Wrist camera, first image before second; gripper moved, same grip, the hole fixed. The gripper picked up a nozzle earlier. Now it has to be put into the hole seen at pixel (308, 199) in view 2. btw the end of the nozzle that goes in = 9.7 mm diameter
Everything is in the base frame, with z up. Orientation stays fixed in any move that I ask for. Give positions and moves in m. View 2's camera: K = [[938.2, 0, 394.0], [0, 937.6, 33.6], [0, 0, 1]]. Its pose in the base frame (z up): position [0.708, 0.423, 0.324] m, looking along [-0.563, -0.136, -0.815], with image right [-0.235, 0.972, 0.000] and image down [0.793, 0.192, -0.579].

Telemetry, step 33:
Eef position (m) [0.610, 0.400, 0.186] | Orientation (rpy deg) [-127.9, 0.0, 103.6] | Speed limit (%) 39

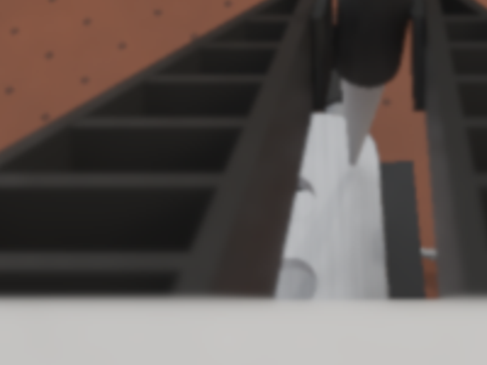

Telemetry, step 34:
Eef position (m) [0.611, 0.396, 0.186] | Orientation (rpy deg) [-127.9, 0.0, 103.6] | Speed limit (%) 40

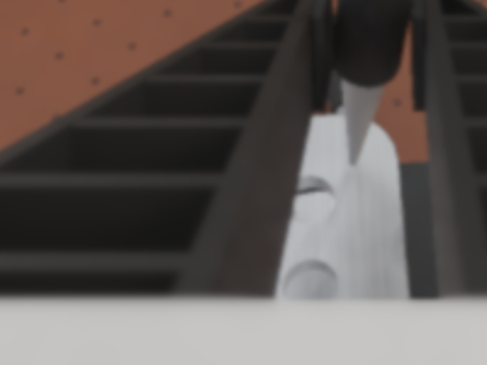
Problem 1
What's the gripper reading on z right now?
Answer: 0.186 m
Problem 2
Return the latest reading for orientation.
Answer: [-127.9, 0.0, 103.6]
